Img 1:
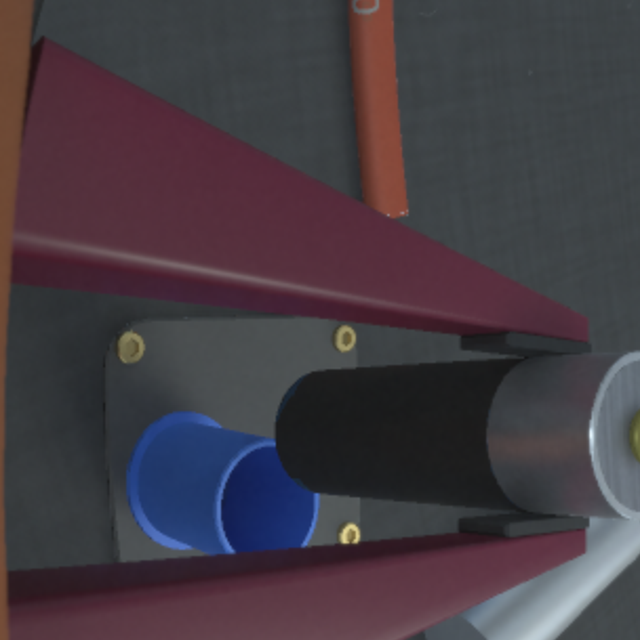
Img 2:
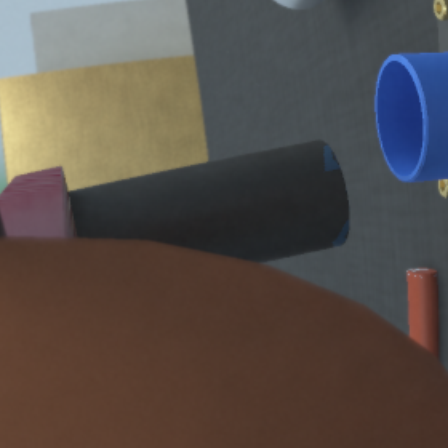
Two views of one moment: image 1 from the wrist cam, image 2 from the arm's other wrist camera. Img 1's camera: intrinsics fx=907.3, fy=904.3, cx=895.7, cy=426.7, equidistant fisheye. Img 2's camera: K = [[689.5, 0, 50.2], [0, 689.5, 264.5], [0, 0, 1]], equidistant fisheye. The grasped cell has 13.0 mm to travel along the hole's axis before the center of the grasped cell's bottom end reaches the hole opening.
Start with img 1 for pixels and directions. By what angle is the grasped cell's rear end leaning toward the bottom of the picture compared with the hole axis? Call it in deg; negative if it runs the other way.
-5
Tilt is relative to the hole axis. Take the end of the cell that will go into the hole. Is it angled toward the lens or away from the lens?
Away from the lens
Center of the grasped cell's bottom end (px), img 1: (322, 432)
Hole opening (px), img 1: (269, 506)
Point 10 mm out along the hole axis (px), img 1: (299, 515)
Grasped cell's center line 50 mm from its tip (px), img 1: (527, 434)
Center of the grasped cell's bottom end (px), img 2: (331, 192)
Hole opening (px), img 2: (398, 118)
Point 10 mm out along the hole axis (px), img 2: (350, 122)
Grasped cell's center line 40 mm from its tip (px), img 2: (131, 234)
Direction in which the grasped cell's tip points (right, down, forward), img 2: [0.97, -0.20, -0.11]
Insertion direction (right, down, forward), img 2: [0.99, -0.11, -0.11]
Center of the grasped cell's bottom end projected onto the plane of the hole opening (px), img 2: (391, 186)
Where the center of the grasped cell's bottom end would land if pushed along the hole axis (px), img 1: (282, 425)
